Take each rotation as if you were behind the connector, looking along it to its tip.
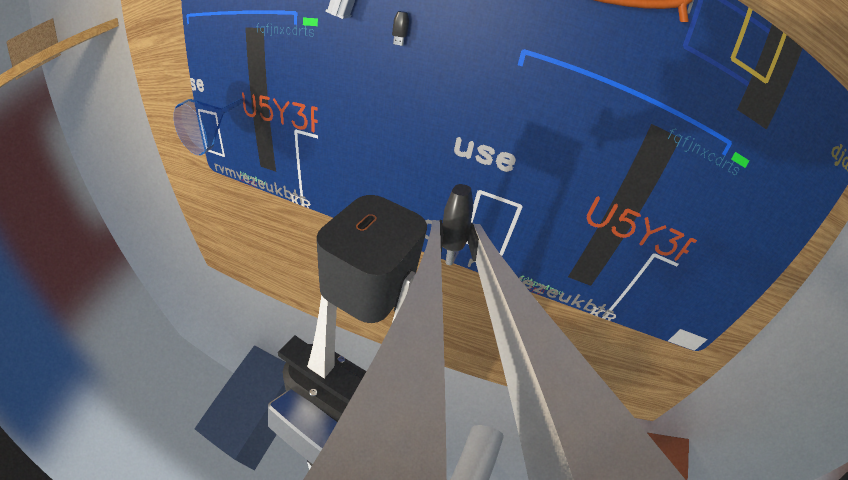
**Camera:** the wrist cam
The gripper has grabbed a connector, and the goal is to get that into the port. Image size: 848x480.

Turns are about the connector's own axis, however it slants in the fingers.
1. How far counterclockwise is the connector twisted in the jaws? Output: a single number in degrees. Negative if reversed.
-18
